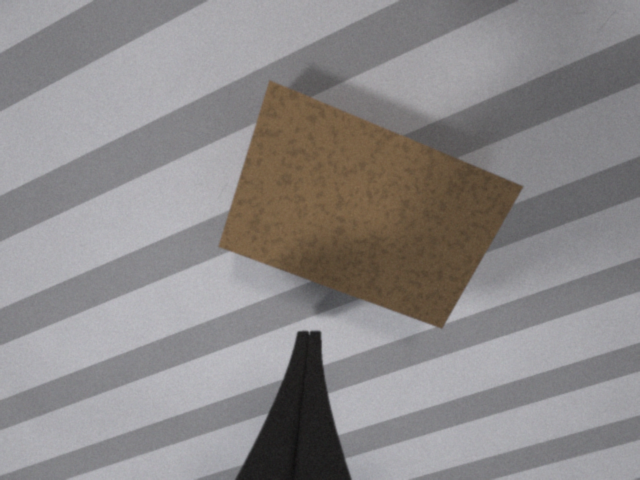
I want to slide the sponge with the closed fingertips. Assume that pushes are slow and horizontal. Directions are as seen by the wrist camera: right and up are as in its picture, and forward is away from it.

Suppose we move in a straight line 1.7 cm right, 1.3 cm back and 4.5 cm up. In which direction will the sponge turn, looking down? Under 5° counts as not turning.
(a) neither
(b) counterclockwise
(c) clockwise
a
